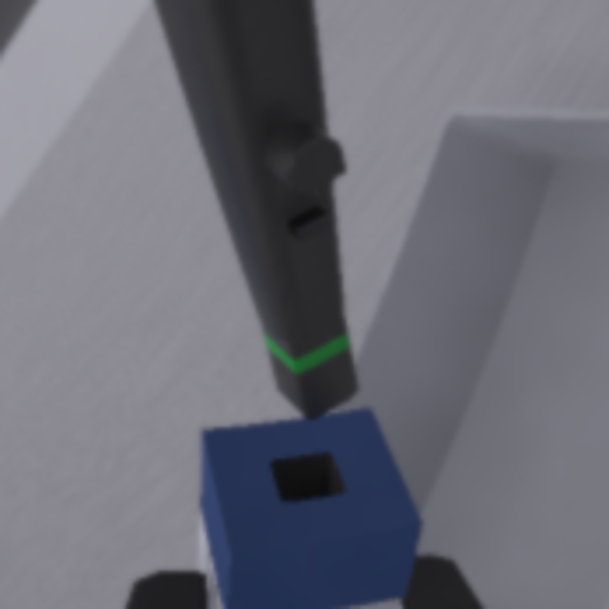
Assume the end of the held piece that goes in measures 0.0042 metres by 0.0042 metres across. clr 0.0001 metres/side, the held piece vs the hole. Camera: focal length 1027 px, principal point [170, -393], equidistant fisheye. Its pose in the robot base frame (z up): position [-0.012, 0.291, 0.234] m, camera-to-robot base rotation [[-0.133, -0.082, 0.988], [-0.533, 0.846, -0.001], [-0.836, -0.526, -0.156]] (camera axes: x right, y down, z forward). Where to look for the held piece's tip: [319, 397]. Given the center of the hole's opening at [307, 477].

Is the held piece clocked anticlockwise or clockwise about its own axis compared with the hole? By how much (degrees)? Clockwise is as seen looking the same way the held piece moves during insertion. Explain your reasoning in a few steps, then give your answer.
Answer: Across its tip, its midline runs from [298, 408] to [340, 386]
Matched to the hole, that would run from [295, 404] to [343, 390]
So it's rolled about 18° anticlockwise
Answer: 18° anticlockwise
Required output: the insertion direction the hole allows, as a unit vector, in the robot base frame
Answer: [-0.07, 0.85, -0.53]
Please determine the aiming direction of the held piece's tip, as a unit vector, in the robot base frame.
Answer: [-0.08, 0.72, -0.69]
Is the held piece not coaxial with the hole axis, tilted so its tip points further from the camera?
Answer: Yes
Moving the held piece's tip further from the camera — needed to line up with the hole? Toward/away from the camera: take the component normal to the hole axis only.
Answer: No
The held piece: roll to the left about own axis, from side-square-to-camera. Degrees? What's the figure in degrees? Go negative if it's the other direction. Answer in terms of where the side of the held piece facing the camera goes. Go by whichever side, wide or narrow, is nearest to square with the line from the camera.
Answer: -24
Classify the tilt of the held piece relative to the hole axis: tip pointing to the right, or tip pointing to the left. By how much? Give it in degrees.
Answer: 11° right
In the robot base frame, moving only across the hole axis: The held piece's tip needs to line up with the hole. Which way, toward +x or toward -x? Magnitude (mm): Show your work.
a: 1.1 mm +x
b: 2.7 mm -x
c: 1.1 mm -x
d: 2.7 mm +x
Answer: Move to the right ≈ -0.2 mm, along [-0.31, -0.52, -0.79]
Move further from the camera ≈ -2.9 mm, along [0.95, -0.10, -0.30]
x: -0.2 × -0.31 + -2.9 × 0.95 = -2.7 mm
Answer: b
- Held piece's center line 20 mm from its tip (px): [271, 177]
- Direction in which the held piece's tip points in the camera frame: [0.20, 0.98, 0.02]
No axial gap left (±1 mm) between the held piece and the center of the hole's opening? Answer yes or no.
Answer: No
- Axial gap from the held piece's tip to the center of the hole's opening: 5.7 mm
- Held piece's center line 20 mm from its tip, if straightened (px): [339, 165]
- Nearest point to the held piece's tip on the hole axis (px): [313, 425]
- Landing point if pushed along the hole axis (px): [313, 449]
